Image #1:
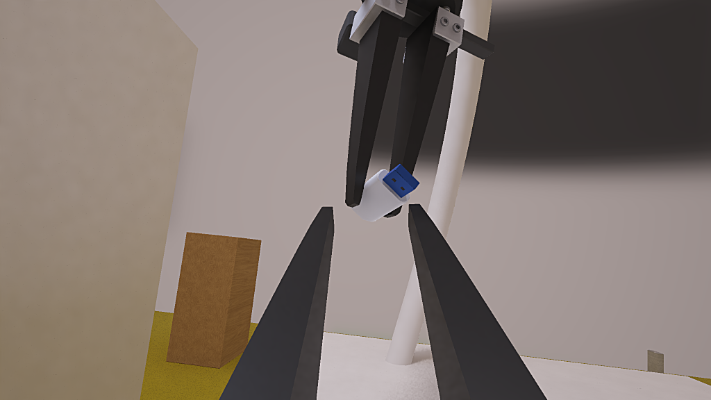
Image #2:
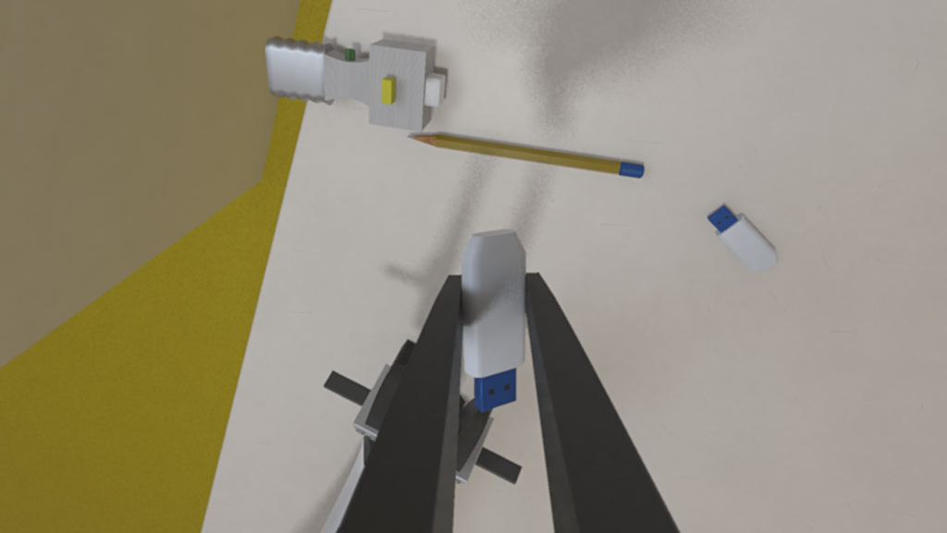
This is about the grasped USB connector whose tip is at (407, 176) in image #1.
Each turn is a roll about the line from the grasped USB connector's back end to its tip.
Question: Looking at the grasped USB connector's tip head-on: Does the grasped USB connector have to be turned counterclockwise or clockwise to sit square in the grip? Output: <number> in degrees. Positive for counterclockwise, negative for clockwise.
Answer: 30
